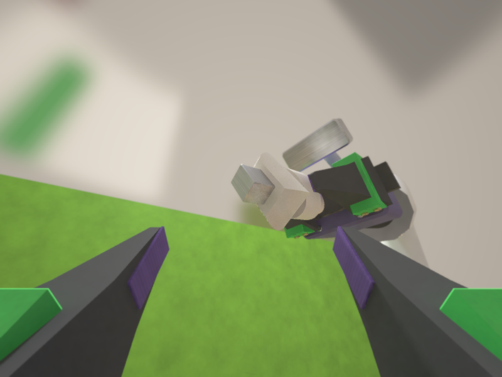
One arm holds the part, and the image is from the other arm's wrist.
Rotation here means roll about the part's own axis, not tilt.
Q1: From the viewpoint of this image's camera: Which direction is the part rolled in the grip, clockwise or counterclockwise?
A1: counterclockwise
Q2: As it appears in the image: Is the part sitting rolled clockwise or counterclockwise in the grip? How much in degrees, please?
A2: 27° counterclockwise
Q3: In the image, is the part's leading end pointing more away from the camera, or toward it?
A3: toward
